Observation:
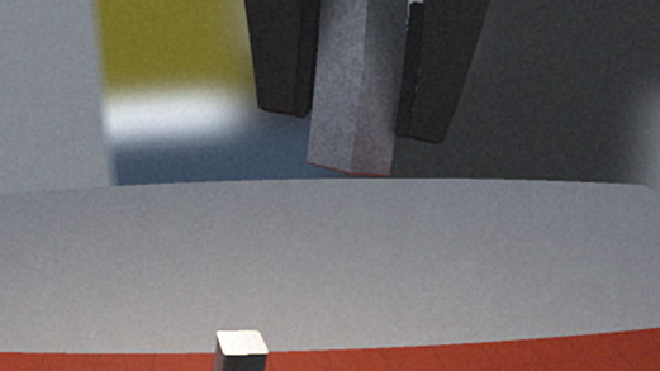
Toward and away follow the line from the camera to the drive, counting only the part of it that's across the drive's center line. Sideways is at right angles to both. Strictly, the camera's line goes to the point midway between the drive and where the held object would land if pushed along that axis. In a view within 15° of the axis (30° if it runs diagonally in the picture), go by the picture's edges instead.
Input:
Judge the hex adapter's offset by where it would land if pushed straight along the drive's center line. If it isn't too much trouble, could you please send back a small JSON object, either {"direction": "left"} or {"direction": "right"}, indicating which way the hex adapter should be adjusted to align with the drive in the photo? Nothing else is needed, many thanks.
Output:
{"direction": "left"}
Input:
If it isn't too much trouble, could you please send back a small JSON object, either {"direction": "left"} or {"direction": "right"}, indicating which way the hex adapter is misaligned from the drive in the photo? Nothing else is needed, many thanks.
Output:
{"direction": "right"}
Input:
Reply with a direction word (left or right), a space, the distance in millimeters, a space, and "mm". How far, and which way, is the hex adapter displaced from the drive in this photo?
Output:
right 12.7 mm
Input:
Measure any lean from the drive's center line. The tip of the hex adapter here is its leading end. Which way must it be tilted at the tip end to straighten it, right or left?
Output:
right
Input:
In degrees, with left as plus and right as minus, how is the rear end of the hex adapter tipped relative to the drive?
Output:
-2°
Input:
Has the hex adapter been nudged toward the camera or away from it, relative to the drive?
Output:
Away from it
